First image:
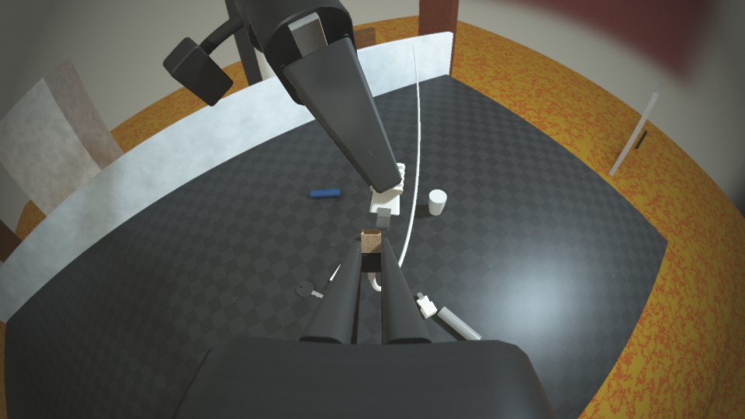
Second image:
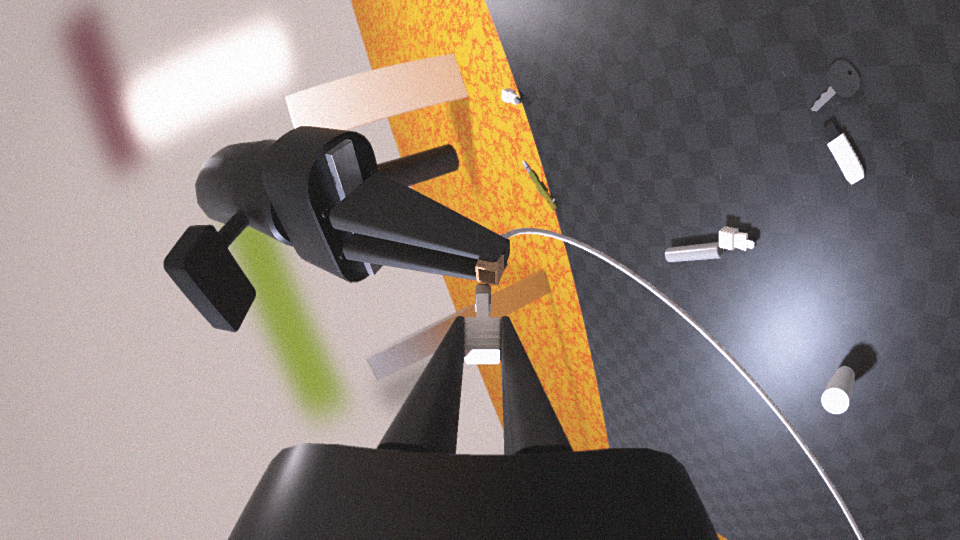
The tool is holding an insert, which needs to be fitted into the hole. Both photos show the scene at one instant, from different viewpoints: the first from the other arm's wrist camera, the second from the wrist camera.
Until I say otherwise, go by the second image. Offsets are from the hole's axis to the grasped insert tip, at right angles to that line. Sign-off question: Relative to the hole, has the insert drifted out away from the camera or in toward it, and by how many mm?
Out away from the camera, 7 mm
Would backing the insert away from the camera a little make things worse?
Yes
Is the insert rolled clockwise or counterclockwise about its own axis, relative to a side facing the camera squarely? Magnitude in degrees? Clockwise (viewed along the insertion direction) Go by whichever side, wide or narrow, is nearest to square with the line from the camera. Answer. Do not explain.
counterclockwise, 1.4°
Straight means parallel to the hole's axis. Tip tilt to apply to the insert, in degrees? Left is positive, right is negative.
-17.8°
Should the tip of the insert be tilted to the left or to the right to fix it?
The tip should be tilted to the right.
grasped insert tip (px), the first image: (382, 230)
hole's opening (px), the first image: (371, 232)
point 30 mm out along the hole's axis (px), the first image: (371, 180)
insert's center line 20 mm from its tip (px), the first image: (385, 196)
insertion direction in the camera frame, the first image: [0.00, 0.98, 0.20]
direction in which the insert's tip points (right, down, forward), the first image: [-0.10, 0.99, -0.09]
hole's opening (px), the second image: (486, 276)
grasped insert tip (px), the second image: (483, 286)
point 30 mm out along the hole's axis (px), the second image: (466, 325)
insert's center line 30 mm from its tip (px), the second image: (482, 340)
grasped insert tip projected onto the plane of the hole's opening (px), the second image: (484, 284)
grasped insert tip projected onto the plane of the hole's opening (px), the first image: (382, 232)
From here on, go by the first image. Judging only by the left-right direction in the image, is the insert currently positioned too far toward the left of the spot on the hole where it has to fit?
No
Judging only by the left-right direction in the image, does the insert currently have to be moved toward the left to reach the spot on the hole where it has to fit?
Yes
